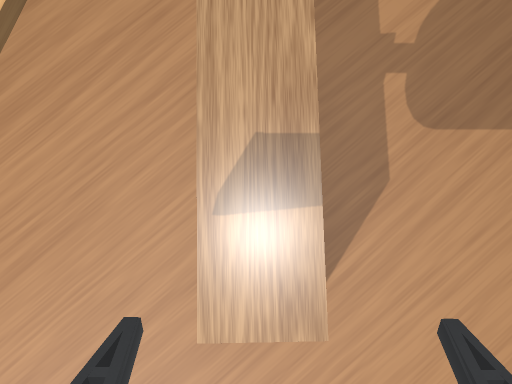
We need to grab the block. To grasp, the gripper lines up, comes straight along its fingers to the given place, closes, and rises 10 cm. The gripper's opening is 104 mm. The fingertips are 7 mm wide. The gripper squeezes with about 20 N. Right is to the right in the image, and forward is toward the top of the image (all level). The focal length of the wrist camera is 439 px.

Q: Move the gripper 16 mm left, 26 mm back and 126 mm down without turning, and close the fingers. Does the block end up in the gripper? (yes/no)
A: no

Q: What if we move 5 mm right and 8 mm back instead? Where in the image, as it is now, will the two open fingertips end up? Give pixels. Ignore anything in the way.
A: [155, 346] and [453, 348]

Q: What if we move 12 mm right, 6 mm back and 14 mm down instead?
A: [182, 335] and [455, 336]

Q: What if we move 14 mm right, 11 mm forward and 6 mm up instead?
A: [180, 292] and [486, 293]
